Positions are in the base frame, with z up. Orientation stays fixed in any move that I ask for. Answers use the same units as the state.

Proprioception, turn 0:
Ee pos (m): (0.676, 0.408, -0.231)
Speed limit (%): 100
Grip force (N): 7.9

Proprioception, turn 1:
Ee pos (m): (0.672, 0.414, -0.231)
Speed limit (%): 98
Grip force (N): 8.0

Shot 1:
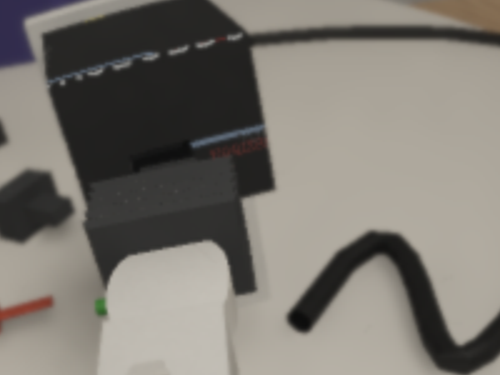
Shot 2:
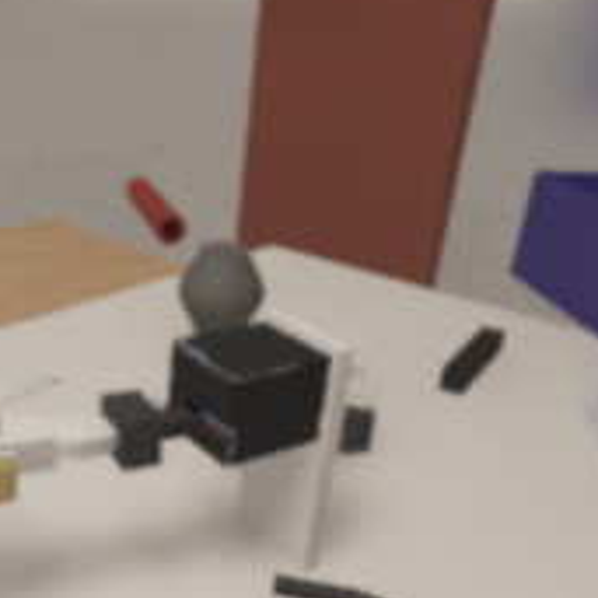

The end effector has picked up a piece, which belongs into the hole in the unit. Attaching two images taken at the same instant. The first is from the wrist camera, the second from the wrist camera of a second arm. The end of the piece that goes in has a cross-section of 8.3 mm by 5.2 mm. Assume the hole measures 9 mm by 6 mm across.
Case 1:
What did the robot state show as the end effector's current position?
(0.672, 0.414, -0.231)
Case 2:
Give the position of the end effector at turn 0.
(0.676, 0.408, -0.231)
